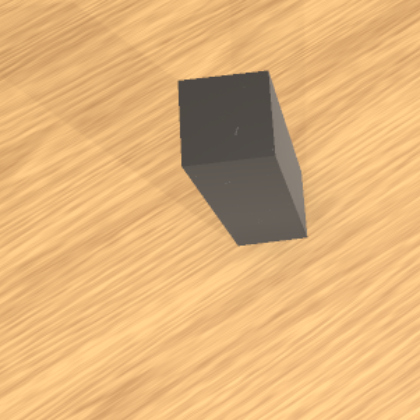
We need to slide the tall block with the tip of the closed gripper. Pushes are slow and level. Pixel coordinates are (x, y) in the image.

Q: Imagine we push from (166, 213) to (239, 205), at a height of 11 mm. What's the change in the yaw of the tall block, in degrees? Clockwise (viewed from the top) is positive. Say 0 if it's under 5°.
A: 0
